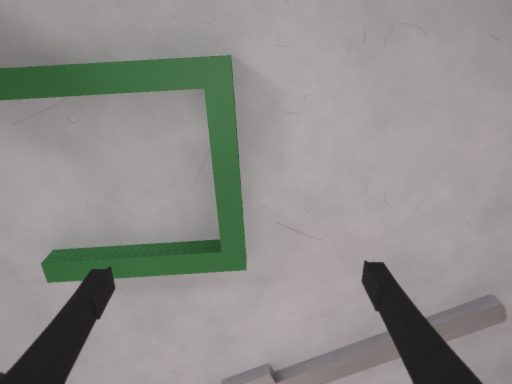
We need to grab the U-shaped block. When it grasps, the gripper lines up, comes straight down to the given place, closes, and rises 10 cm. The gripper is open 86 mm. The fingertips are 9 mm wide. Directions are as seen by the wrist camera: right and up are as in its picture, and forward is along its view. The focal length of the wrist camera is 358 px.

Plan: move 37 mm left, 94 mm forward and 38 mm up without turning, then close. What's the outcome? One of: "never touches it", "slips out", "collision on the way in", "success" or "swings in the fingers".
success

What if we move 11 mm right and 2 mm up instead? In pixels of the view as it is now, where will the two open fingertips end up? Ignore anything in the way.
[145, 272] and [393, 266]
